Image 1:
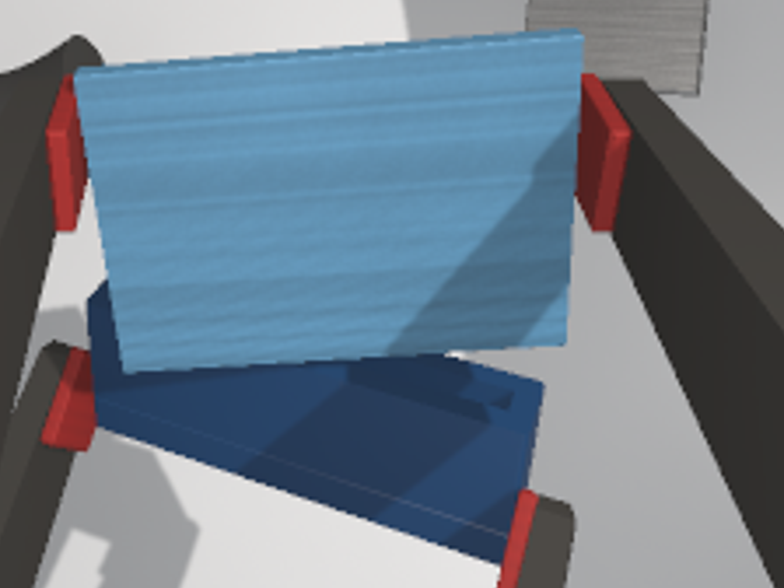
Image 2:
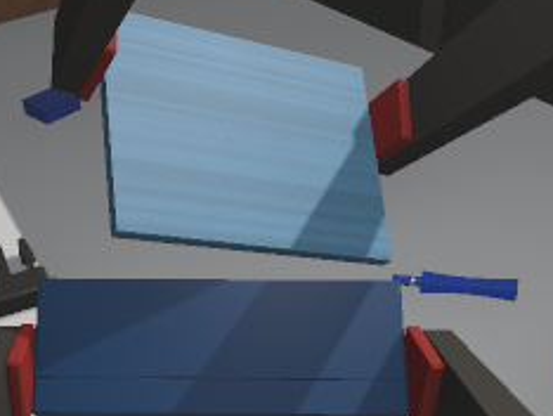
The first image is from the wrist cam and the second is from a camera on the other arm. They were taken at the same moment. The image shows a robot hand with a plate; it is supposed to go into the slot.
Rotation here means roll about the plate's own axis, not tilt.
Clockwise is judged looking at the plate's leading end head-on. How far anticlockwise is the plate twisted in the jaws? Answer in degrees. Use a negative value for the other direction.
0
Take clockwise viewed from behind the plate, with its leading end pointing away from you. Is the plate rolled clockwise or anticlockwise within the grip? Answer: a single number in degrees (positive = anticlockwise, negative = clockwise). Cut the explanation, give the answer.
0
